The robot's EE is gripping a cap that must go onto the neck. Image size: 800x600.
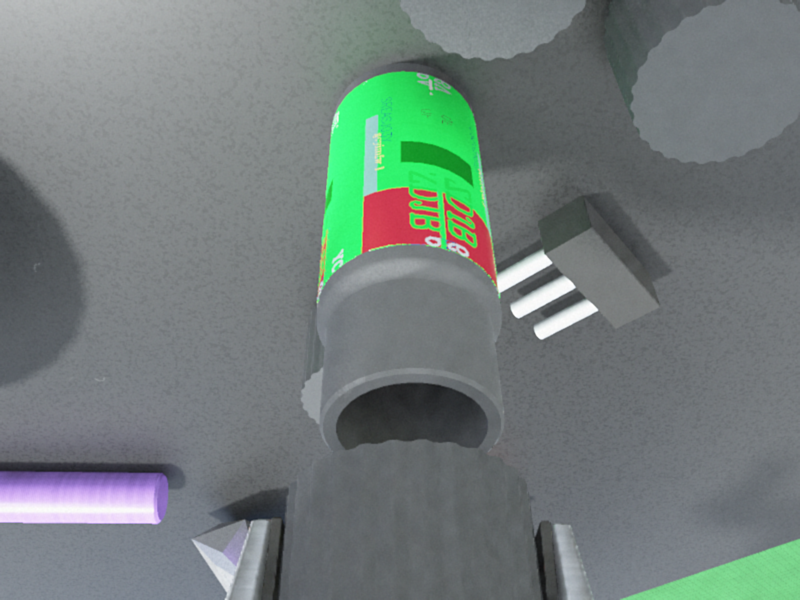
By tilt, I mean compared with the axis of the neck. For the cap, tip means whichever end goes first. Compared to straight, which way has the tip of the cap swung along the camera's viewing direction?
Toward the camera

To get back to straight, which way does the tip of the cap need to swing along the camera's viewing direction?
Away from the camera

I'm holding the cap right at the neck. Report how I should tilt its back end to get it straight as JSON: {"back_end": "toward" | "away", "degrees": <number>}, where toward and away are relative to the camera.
{"back_end": "toward", "degrees": 3.5}

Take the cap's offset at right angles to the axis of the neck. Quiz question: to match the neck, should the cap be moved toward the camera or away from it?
Away from it

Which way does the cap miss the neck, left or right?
left

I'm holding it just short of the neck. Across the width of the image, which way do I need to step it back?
To the right.

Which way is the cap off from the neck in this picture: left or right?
left
